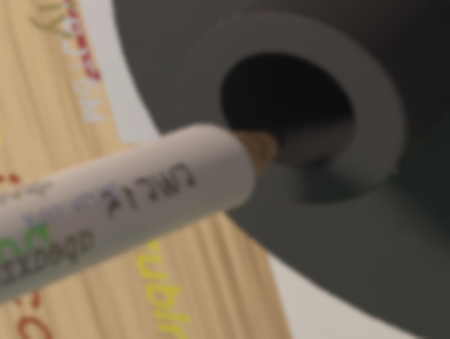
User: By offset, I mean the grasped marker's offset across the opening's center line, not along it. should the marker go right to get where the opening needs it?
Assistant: no
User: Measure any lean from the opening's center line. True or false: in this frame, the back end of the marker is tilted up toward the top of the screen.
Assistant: True
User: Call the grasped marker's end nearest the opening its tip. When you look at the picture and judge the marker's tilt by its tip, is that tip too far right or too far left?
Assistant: The tip is too far right.
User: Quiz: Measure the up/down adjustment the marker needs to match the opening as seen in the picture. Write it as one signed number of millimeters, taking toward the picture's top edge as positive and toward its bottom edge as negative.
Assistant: +3.9 mm
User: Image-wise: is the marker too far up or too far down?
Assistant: Too far down
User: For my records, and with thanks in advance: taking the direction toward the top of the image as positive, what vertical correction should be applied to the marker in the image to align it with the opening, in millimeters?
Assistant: +3.9 mm
